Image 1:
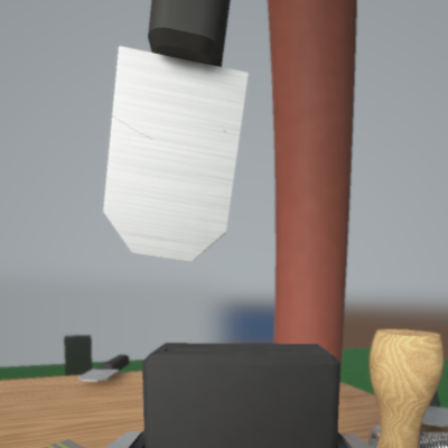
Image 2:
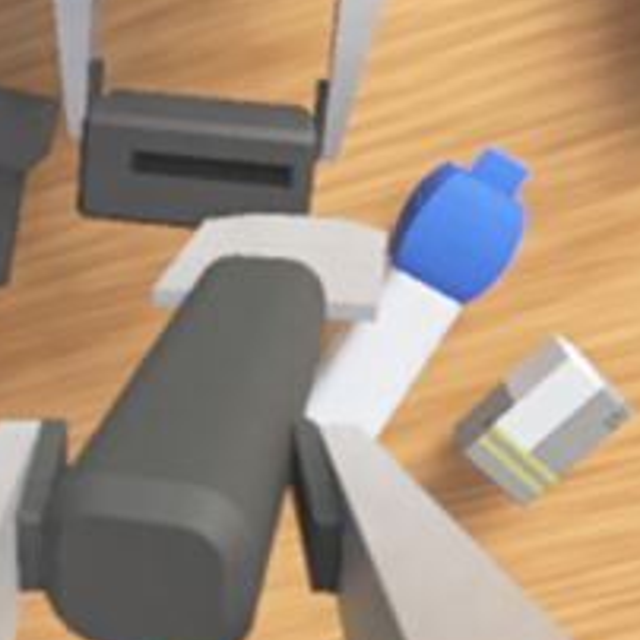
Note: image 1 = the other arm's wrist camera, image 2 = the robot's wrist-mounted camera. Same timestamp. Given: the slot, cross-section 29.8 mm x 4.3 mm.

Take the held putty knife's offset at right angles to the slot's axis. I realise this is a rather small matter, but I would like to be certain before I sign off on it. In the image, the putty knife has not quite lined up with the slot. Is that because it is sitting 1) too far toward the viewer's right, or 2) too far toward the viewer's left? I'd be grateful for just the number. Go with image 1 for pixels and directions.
2

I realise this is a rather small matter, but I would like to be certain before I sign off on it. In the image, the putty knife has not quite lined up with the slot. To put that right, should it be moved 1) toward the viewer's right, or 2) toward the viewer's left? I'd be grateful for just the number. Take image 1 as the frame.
1

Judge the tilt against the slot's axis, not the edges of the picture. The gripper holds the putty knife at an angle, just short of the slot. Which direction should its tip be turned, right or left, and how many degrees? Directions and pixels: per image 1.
Right, 8 degrees

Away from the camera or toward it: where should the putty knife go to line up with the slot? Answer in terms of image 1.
Toward it
